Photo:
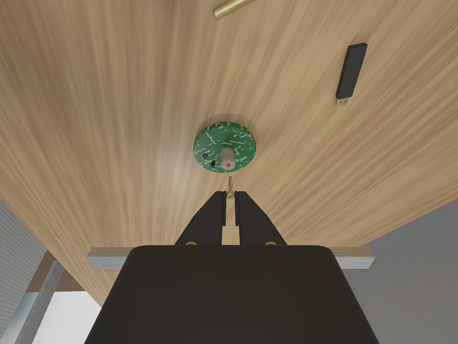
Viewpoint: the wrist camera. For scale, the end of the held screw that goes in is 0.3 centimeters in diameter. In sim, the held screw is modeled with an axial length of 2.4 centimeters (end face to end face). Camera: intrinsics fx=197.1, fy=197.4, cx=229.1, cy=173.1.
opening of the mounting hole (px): x=228, y=165
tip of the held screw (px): x=230, y=177
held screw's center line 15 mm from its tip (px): x=230, y=188
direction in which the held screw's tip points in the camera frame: [0.00, -0.53, 0.85]
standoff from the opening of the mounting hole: 17.6 mm
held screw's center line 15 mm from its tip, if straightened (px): x=232, y=193
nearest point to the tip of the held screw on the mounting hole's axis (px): x=230, y=181
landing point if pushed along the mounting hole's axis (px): x=228, y=160
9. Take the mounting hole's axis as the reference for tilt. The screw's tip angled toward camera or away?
away
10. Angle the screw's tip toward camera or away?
toward
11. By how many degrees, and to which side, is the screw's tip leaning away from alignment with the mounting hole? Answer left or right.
3 degrees, right
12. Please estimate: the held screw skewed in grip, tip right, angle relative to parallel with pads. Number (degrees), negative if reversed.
0
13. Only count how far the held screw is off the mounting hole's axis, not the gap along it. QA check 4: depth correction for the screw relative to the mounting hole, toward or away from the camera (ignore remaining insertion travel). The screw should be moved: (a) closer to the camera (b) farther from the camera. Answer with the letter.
b
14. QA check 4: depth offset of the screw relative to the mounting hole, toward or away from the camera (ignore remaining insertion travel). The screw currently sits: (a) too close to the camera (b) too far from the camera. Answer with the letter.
a
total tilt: 18°
